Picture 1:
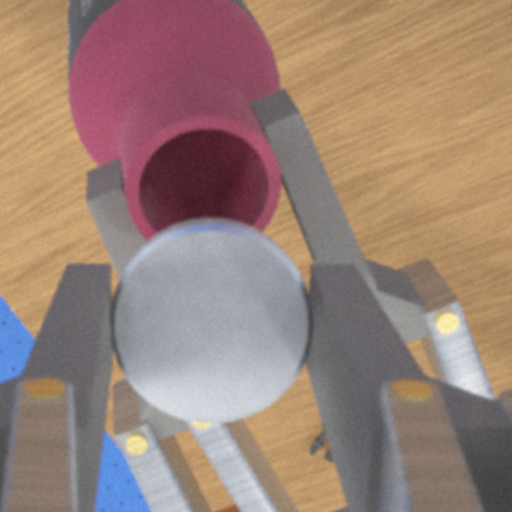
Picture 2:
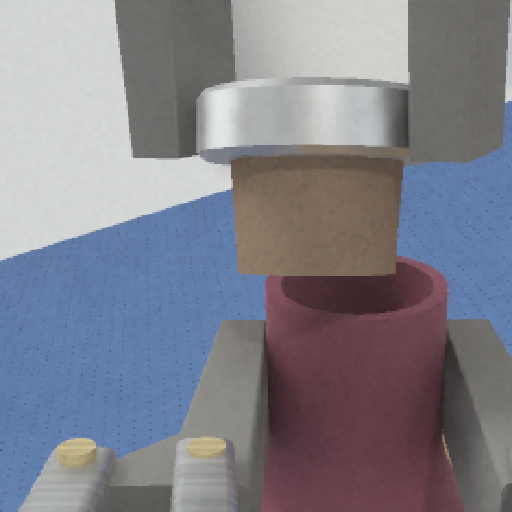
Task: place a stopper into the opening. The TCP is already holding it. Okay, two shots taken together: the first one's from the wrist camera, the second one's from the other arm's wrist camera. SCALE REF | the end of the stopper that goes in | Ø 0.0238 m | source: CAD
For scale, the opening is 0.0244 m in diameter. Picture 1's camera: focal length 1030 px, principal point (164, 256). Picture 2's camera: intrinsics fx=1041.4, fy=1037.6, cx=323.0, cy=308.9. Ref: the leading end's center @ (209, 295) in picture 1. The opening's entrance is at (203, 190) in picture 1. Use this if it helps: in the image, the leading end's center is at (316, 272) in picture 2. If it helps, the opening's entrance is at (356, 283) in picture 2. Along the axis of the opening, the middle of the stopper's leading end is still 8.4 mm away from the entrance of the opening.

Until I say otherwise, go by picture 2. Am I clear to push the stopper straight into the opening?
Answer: Not yet. Swing the stopper's rear end 19.4° nearer to the camera, pivoting on its leading end. Shift the stopper 6.0 mm to the right and 16.6 mm further from the camera. Then slide it straight in.
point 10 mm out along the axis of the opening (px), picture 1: (210, 213)
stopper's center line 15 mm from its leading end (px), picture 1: (210, 313)
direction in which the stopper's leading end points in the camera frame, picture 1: [0.04, -0.16, 0.99]
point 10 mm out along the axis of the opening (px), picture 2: (357, 223)
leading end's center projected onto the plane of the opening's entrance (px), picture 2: (316, 327)
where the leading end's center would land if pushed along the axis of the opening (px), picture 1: (204, 274)
